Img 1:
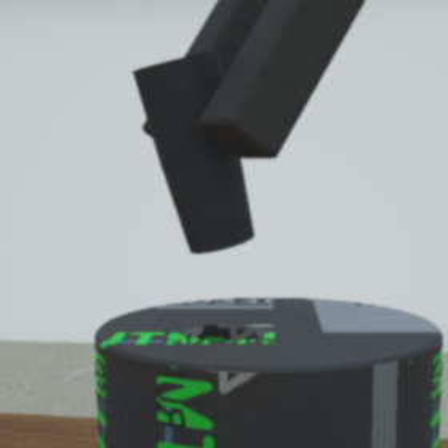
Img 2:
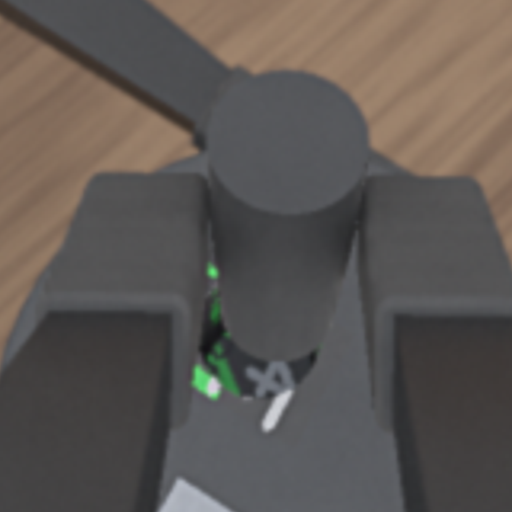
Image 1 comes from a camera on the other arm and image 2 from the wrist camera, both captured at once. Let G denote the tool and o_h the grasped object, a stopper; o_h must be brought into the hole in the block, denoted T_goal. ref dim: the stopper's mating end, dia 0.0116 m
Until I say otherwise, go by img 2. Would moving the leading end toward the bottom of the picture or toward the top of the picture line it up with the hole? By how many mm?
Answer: 0.3 mm up

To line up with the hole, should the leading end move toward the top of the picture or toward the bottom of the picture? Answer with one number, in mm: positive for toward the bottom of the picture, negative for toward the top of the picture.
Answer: -0.3

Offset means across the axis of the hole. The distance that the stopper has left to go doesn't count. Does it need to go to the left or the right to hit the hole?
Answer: left

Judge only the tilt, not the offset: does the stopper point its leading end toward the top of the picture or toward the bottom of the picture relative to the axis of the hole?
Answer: down

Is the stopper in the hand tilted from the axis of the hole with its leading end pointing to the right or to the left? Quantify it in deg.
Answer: 1.0° left

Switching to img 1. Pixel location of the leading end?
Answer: (222, 243)

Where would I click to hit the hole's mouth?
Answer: (226, 332)

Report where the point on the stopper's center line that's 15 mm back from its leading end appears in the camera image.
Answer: (196, 143)

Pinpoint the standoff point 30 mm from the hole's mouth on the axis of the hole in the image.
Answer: (224, 125)

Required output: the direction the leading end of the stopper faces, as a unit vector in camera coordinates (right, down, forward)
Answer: [0.23, 0.94, 0.25]

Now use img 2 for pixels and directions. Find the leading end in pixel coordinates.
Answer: (278, 305)

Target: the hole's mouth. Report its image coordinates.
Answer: (259, 330)

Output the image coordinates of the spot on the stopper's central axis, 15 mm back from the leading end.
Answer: (283, 217)

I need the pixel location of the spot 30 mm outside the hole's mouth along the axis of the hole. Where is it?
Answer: (260, 255)

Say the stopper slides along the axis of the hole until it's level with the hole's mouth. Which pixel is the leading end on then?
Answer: (276, 334)

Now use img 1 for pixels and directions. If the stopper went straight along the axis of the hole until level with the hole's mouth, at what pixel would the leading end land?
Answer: (223, 330)

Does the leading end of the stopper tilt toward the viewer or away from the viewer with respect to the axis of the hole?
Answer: away

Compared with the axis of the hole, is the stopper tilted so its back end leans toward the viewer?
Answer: yes
